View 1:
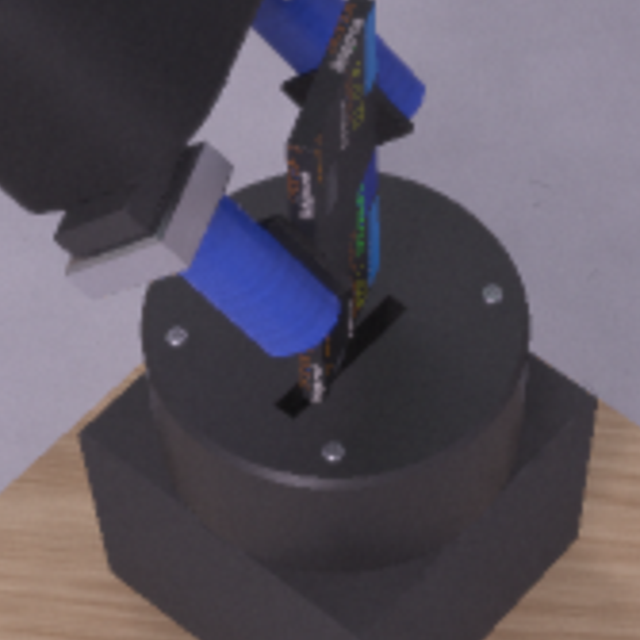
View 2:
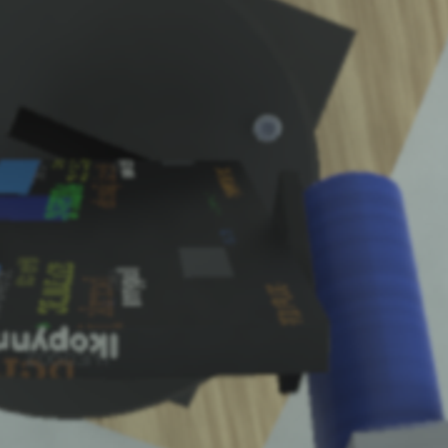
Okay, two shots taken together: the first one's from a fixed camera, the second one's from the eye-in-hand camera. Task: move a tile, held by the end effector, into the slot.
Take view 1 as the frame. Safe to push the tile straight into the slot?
Not yet. Turn the tile 23 degrees clockwise, as seen from its tail end. Then slide it straight in.
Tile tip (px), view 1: (341, 330)
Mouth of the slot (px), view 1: (342, 355)
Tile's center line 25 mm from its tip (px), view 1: (338, 257)
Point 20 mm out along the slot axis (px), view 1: (339, 298)
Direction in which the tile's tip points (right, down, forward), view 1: [-0.03, 0.45, 0.89]
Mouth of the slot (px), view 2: (119, 165)
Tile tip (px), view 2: (120, 175)
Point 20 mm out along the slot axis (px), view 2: (119, 191)
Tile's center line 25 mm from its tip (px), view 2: (120, 213)
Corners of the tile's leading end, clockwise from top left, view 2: (1, 159), (239, 159), (238, 189), (1, 189)
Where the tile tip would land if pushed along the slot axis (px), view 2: (120, 164)
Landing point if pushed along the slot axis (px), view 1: (342, 355)
